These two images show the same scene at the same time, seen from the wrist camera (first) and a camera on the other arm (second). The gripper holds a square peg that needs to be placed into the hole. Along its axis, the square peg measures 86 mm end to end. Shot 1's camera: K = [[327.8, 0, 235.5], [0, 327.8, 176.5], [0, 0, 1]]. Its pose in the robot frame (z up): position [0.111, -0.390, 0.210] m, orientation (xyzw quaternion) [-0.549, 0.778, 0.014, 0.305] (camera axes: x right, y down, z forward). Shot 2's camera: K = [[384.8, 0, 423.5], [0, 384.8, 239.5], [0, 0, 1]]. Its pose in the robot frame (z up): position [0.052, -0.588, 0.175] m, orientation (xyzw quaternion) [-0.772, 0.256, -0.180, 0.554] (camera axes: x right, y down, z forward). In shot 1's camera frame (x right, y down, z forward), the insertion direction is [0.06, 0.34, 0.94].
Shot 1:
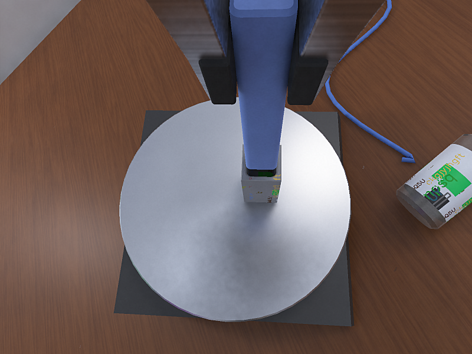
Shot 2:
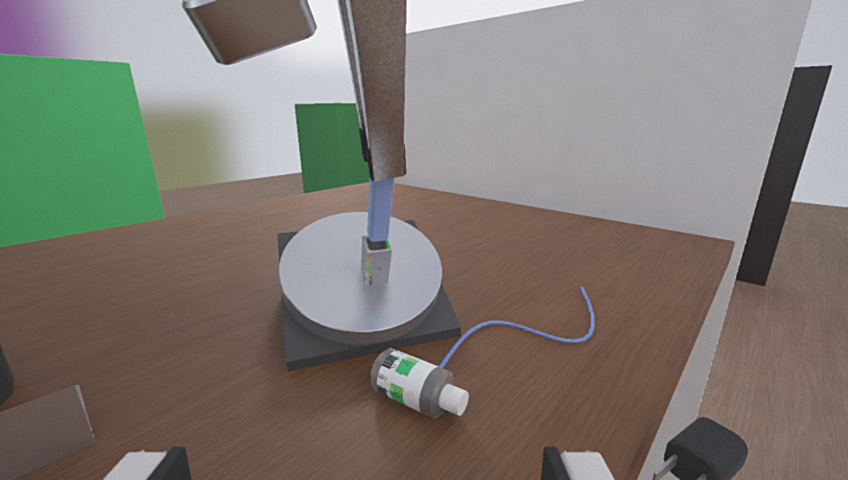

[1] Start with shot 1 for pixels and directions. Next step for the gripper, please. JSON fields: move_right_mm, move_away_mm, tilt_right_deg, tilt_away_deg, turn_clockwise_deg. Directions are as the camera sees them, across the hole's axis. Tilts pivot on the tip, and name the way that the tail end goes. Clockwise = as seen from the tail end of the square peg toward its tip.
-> {"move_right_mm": 0.0, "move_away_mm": 0.1, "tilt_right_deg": 0, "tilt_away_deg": 0, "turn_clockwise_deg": 0}
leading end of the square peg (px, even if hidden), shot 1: (261, 156)
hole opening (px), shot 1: (261, 162)
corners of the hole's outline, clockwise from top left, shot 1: (247, 148), (276, 148), (276, 176), (245, 175)
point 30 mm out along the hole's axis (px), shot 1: (262, 132)
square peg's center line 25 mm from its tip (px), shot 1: (261, 129)
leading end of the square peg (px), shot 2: (377, 235)
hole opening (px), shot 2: (377, 242)
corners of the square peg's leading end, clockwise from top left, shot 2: (367, 230), (383, 229), (387, 240), (371, 241)
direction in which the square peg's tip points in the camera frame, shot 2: [-0.14, 0.72, 0.67]
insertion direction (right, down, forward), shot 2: [-0.14, 0.72, 0.68]
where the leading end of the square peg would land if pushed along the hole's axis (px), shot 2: (376, 242)
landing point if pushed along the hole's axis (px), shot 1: (261, 162)
